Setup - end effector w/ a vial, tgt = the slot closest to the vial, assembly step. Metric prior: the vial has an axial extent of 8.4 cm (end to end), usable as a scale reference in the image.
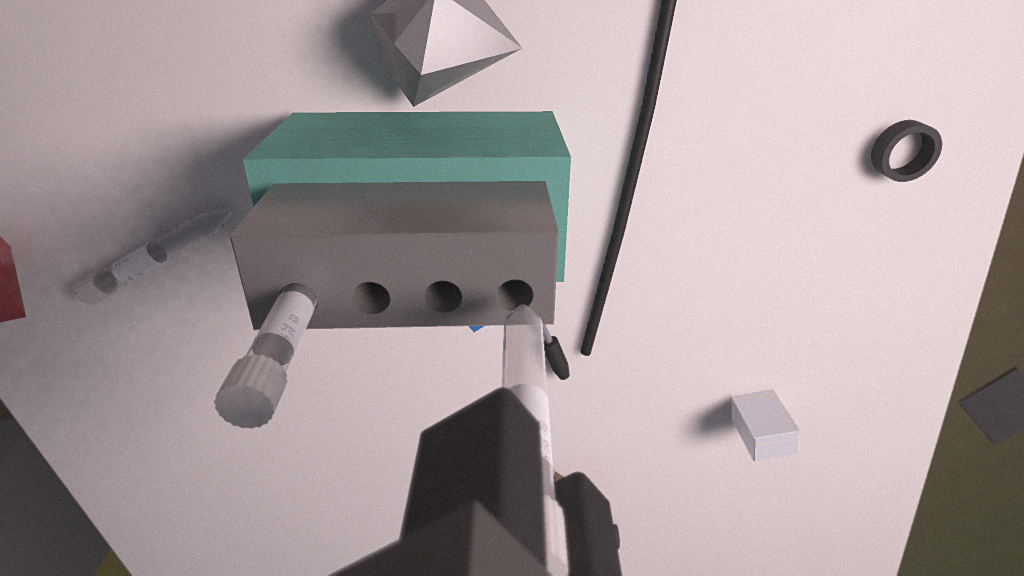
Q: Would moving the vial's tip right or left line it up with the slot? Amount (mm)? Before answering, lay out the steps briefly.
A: Tip at [522, 308], slot at [514, 295]
Gap along the axis ≈ 9.1 mm
Pushed straight in, it lands at [520, 291]
Its miss has a component of 6.4 px right
Scale that way ≈ 3.39 px/mm
Offset = 6.4 / 3.39 = 1.9 mm
Answer: 1.9 mm left

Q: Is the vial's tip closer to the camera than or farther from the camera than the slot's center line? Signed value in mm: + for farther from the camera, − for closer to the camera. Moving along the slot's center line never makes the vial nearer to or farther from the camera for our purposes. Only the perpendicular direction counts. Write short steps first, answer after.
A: Tip at [522, 308], slot at [514, 295]
Gap along the axis ≈ 9.1 mm
Pushed straight in, it lands at [520, 291]
Its miss has a component of 3.4 px closer to the camera
Scale that way ≈ 2.91 px/mm
Offset = 3.4 / 2.91 = 1.2 mm
Answer: -1.2

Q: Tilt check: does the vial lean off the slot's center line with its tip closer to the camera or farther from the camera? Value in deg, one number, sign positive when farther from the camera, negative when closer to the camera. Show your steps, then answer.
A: If it were straight, the vial would be seen about 32° from end-on
It's seen about 30° from end-on
Its tail end leans 32 - 30 = 2° closer to the camera, so its tip points farther from the camera
Answer: 2

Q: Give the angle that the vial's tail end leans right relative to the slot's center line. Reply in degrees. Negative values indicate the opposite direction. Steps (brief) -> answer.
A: Tip at [522, 308]
30 mm back along its center line: [523, 372]
If it were straight, that would be at [530, 375]
The difference has a component of 6.0 px left
At about 4.21 px/mm, that's 6.0 / 4.21 = 1.4 mm
Its tail end leans asin(1.4 / 30) = 3° that way, so its tip points right
Answer: -3
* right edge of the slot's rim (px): [533, 293]
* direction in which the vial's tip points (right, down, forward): [0.01, -0.48, 0.88]
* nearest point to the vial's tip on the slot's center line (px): [516, 312]
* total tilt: 3°
